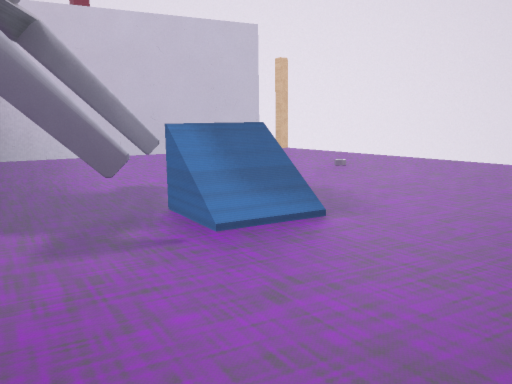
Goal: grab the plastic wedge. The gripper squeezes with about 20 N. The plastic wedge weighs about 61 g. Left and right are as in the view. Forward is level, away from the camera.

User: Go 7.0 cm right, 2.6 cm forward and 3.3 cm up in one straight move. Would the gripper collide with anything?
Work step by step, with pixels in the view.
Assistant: Path of the gripper's tip: (141, 156) to (291, 83)
Height above the table: 2.7 cm to 6.0 cm
Nothing is in the way.
Answer: No
